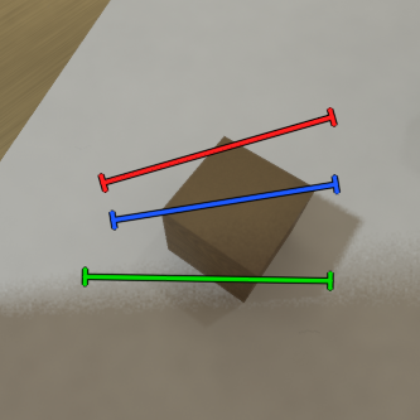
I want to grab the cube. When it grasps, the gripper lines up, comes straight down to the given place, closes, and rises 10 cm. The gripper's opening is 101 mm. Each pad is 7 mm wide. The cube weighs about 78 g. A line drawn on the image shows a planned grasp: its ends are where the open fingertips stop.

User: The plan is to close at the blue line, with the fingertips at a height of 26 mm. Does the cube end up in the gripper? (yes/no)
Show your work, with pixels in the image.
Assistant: Open fingertips: (113, 220) and (335, 184)
Way in: clear.
The fingers overlap it by 18 mm from their tips.
They meet a corner or a slope.
That's too steep for friction to hold.
Answer: no
